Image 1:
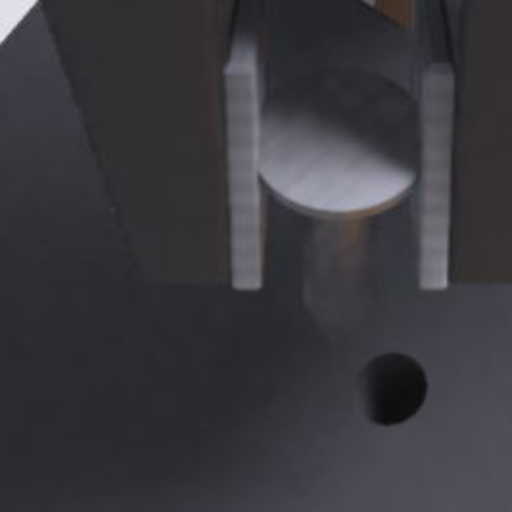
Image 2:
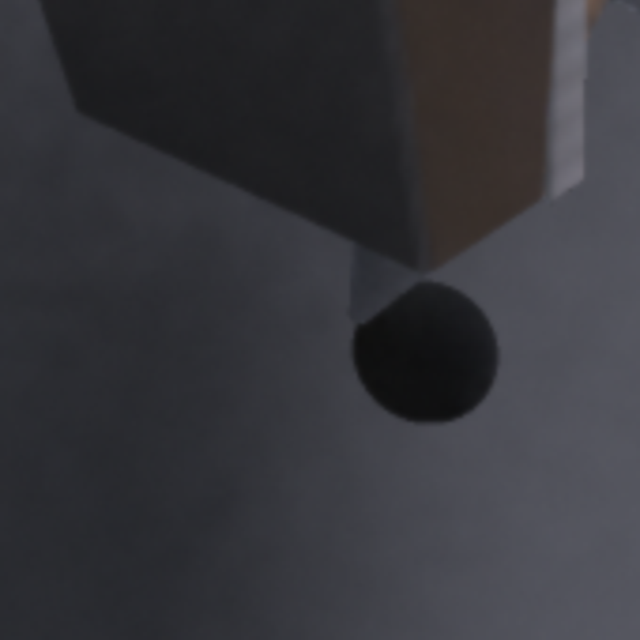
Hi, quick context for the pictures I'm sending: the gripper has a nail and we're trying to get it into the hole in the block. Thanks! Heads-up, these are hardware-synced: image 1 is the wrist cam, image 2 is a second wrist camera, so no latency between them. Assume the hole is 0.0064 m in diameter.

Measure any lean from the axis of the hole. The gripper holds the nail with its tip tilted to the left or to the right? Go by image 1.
The tip is tilted to the left.
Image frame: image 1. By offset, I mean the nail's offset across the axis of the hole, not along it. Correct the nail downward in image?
Yes
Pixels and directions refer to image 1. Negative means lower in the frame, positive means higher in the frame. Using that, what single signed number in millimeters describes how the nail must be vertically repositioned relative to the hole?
-2 mm
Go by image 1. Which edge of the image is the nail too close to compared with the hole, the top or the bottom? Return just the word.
top
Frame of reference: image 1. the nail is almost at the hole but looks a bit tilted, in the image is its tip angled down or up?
its tip is angled down.
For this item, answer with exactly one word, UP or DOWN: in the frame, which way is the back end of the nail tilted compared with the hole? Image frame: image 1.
UP
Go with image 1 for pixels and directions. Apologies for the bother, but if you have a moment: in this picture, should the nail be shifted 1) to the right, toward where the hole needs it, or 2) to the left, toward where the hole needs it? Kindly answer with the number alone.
1
